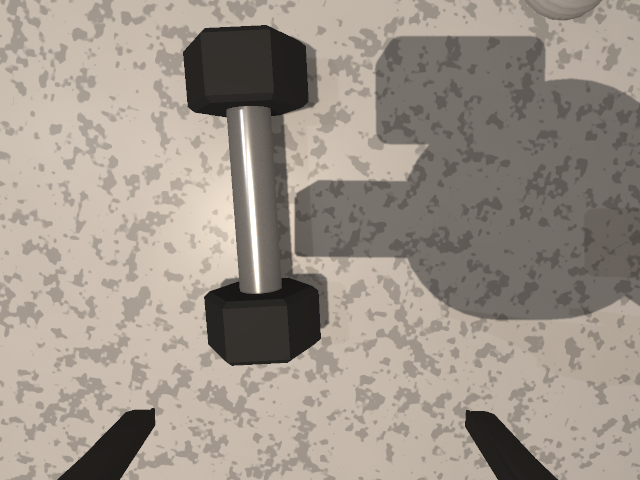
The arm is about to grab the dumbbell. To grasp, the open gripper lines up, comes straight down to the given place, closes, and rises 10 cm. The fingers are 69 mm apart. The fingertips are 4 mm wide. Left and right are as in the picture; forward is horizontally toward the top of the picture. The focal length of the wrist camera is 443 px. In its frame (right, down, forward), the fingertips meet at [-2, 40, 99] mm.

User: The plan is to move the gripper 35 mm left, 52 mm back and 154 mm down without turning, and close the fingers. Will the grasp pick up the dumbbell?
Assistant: No.

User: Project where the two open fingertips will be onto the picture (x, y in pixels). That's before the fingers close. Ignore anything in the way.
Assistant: [193, 361] and [312, 362]

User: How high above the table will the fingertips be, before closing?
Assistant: 31 mm
